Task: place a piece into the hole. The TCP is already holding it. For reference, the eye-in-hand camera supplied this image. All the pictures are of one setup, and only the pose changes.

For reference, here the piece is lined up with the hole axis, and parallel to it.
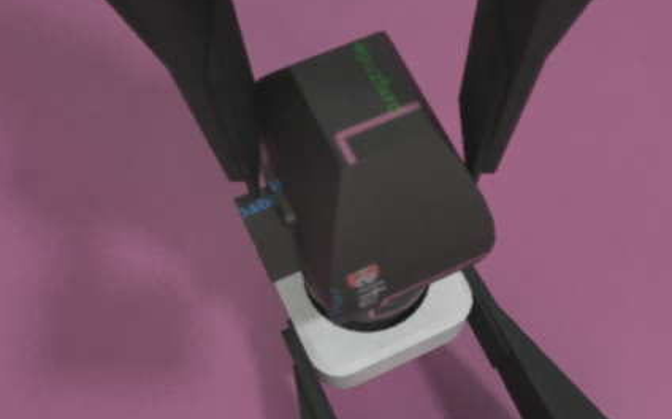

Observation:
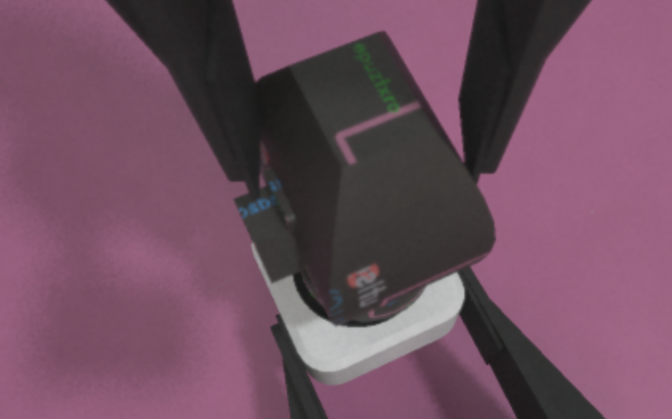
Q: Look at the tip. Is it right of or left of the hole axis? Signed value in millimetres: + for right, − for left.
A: 2.0
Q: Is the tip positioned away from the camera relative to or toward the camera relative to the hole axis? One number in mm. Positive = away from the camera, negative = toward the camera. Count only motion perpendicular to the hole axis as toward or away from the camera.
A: -0.5
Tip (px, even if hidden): [366, 260]
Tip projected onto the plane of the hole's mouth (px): [366, 266]

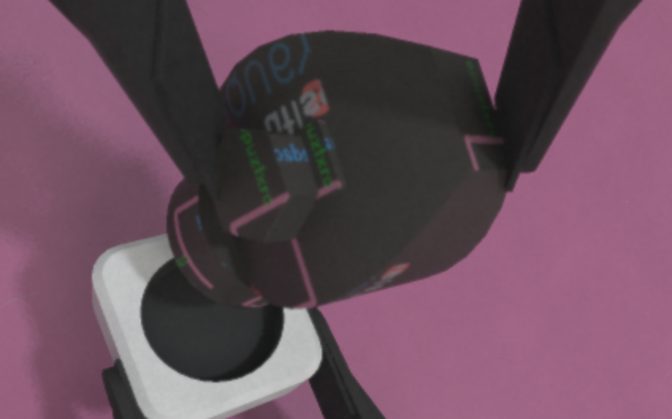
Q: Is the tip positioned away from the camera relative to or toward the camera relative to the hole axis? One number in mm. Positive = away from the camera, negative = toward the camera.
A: 9.7
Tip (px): [230, 240]
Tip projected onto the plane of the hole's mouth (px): [217, 266]
